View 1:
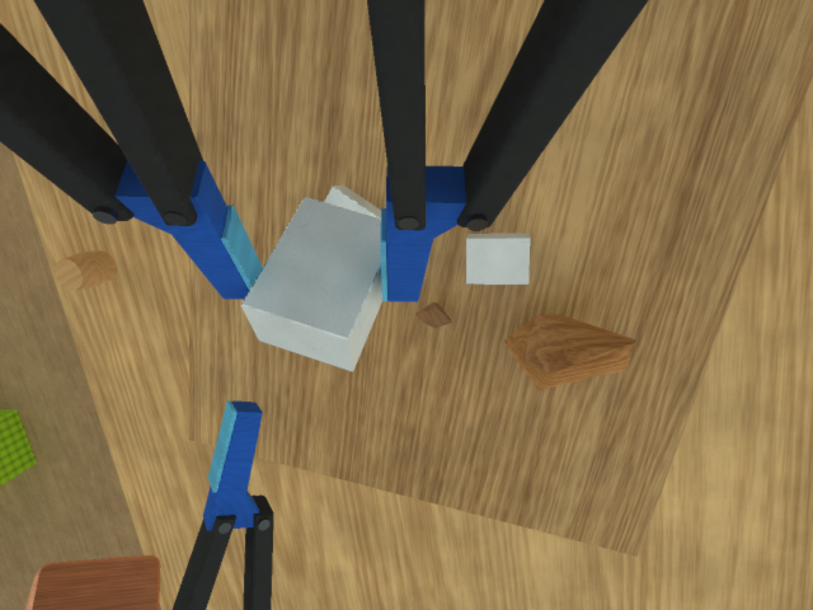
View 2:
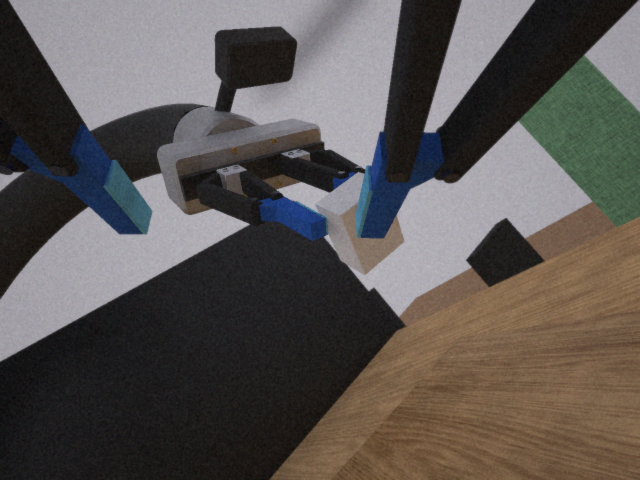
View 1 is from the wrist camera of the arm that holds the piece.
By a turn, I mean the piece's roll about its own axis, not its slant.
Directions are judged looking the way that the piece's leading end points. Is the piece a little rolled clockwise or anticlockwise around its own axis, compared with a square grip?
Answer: clockwise
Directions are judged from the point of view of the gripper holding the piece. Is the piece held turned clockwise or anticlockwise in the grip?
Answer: clockwise
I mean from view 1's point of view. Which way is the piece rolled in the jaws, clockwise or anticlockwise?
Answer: clockwise
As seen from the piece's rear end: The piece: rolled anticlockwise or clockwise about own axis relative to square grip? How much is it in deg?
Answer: clockwise, 18°
